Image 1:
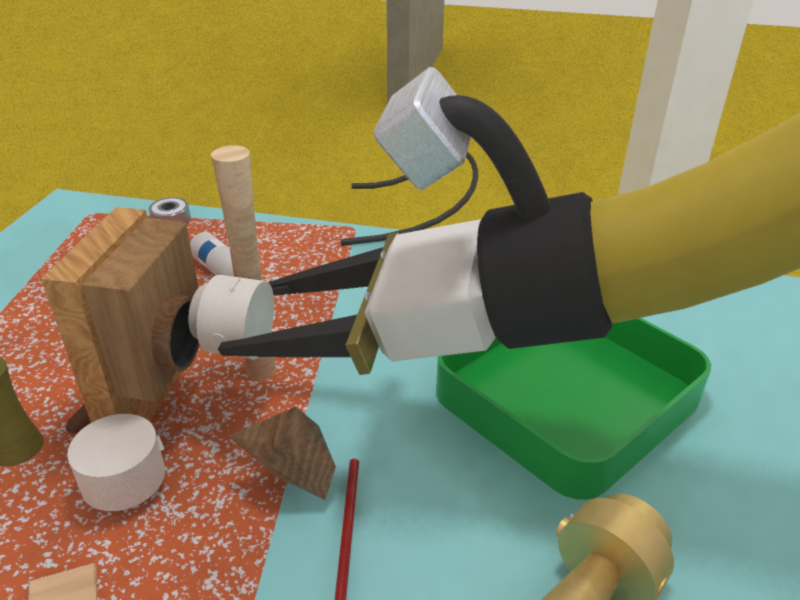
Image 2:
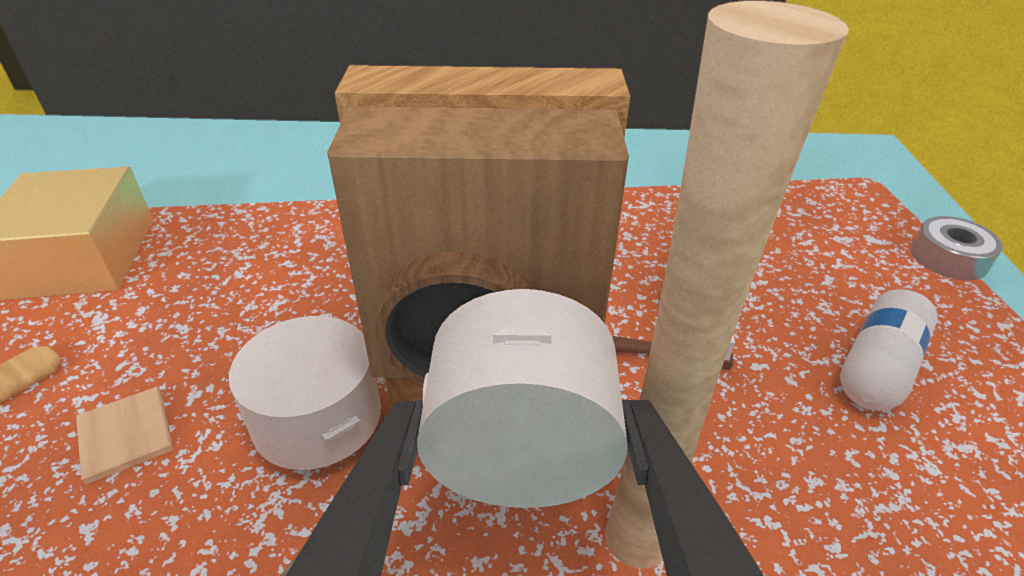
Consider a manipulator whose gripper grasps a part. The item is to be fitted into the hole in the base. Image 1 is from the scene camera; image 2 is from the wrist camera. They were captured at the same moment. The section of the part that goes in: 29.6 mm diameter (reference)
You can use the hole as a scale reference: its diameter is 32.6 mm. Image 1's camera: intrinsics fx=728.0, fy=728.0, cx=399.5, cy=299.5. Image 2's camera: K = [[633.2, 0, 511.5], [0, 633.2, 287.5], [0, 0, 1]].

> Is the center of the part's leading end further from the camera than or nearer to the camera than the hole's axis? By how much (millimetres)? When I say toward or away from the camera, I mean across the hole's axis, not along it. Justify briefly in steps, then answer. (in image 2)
Image 2: leading end at [524, 333], hole at [457, 337]
Image 1: leading end at [201, 311], hole at [186, 334]
Let g be the gap along the axis, d the offset away from image 2's camera, and s the offset to the right in image 2
s ≈ 16.0 mm
In image 2 it looks -2.3 mm out along the axis: 0.71 g + 0.71 d - 0.05 s = -2.3
In image 1 it looks -13.0 mm across the axis (down is positive): 0.78 d - 0.63 s = -13.0
Solving: g = 1.6 mm, d = -3.7 mm
So: nearer, 3.7 mm
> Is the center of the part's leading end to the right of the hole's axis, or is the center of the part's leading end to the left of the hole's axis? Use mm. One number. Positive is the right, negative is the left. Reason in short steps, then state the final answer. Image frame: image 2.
Leading end at [524, 333], hole at [457, 337]
Gap along the axis ≈ 1.6 mm
Pushed straight in, it lands at [524, 329]
Its miss has a component of 66.7 px to the right
Scale that way ≈ 4.18 px/mm
Offset = 66.7 / 4.18 = 16.0 mm
So: 16.0
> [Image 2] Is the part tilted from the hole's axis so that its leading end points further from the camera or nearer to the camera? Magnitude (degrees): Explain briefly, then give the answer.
If it were straight, the part would be seen about 44° from end-on
It's seen about 45° from end-on
Its back end leans 45 - 44 = 1° further from the camera, so its leading end points nearer to the camera
So: nearer, 1°
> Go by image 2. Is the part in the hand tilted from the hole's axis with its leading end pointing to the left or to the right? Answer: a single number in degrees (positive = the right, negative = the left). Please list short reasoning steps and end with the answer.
Leading end at [524, 333]
30 mm back along its center line: [522, 440]
If it were straight, that would be at [525, 439]
The difference has a component of 3.5 px to the left
At about 5.0 px/mm, that's 3.5 / 5.0 = 0.7 mm
Its back end leans asin(0.7 / 30) = 1° that way, so its leading end points to the right
So: 1
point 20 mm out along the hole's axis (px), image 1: [223, 339]
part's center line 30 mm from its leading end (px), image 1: [254, 319]
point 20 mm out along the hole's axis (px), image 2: [450, 402]
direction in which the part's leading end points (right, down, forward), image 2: [0.03, -0.65, 0.76]
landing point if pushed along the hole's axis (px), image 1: [198, 310]
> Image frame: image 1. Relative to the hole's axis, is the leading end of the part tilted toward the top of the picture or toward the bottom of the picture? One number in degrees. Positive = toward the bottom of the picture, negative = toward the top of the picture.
-1
